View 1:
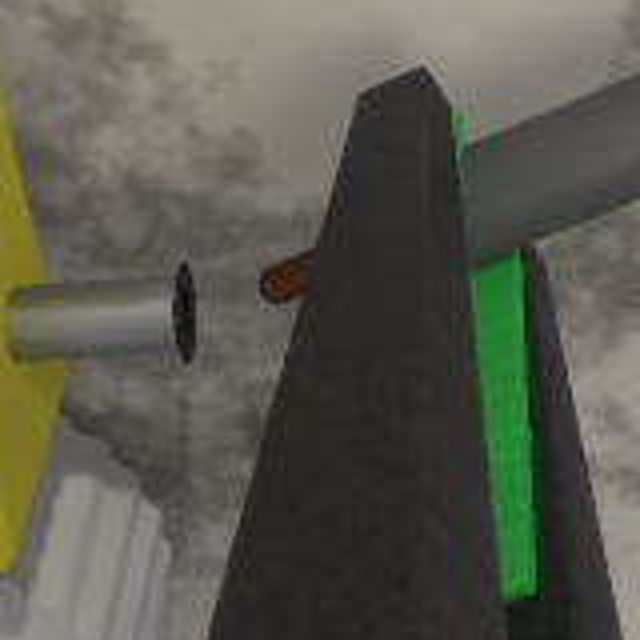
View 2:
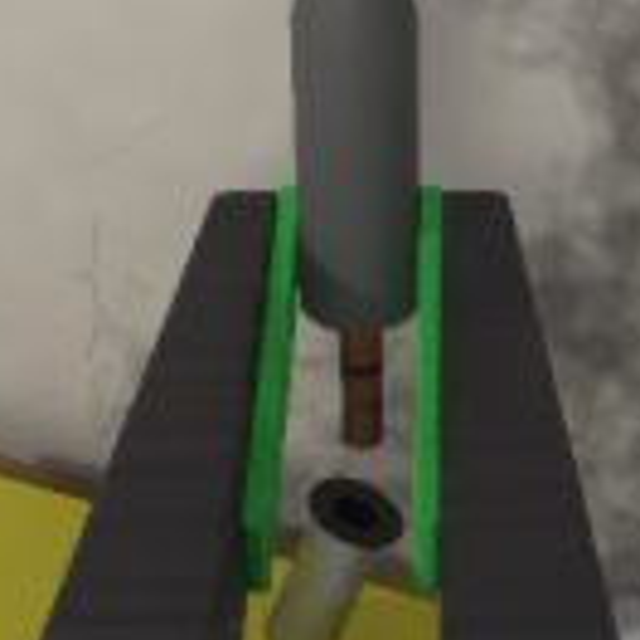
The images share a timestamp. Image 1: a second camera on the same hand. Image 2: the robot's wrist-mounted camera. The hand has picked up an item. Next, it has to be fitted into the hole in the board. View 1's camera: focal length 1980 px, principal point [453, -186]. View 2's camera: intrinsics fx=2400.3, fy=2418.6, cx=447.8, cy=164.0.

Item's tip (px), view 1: [265, 289]
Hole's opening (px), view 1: [185, 312]
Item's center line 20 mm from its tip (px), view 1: [473, 204]
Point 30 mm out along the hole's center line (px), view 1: [530, 288]
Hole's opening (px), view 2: [356, 512]
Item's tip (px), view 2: [363, 442]
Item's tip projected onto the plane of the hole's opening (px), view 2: [334, 506]
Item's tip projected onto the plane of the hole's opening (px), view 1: [181, 295]
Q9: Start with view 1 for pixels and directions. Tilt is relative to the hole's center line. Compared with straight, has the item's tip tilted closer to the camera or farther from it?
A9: Farther from the camera.
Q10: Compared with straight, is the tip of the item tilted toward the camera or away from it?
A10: The tip is tilted 12° away from the camera.
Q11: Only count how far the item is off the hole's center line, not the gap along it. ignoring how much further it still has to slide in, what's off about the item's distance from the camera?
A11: it's too close
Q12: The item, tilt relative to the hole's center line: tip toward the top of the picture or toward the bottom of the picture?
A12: Down
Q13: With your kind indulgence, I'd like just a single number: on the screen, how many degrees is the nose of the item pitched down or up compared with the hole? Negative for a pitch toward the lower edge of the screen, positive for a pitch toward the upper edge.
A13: -17°
